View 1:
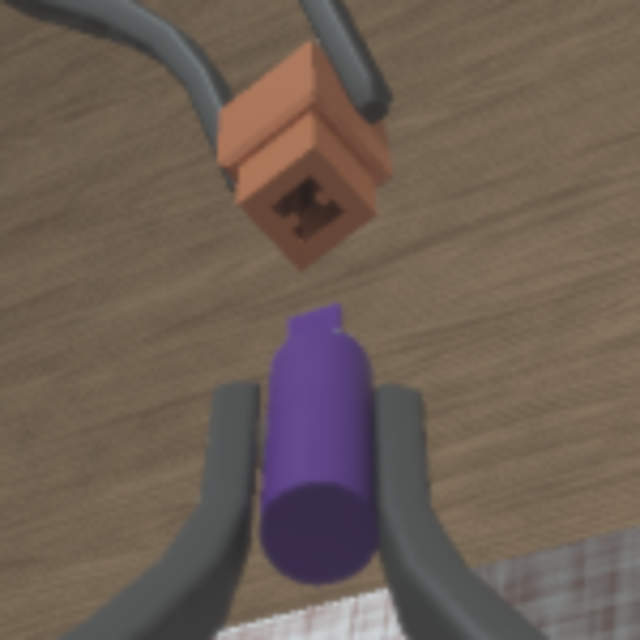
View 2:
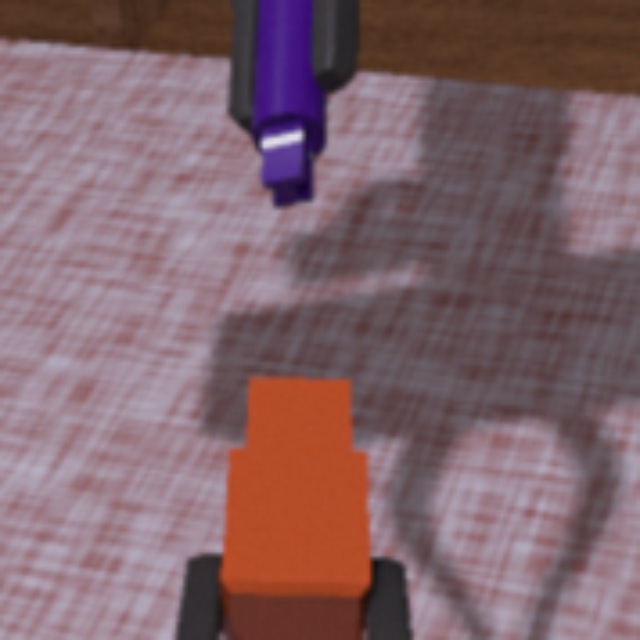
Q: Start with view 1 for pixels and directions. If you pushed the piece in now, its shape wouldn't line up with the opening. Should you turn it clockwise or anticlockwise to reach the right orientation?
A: Turn it anticlockwise.

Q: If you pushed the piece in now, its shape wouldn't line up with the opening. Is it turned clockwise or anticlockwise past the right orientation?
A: It's turned clockwise past it.

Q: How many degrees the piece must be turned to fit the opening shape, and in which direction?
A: 20° counterclockwise

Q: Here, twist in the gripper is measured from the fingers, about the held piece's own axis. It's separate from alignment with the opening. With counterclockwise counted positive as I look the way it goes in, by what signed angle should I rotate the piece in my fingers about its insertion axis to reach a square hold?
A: -21°

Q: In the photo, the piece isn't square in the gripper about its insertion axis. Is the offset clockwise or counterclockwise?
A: Counterclockwise

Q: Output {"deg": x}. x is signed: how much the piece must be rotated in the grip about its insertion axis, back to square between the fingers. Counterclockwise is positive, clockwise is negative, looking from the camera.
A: {"deg": -21}

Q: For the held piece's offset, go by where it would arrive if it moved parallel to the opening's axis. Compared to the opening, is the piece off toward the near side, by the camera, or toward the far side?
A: Toward the near side, 2.0 mm.

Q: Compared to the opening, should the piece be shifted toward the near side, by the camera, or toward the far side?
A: Toward the far side, 2.0 mm.

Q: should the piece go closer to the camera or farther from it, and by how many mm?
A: farther from the camera, 2.0 mm

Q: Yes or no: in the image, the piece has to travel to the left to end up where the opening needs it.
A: Yes

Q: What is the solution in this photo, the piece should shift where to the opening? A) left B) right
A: A

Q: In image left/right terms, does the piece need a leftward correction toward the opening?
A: Yes

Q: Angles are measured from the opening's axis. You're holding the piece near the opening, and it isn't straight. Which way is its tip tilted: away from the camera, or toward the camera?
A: away

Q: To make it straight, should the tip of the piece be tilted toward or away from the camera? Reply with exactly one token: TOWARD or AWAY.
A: TOWARD

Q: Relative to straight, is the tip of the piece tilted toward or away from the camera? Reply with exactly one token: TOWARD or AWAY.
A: AWAY

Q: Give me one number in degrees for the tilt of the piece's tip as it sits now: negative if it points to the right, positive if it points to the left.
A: -2°
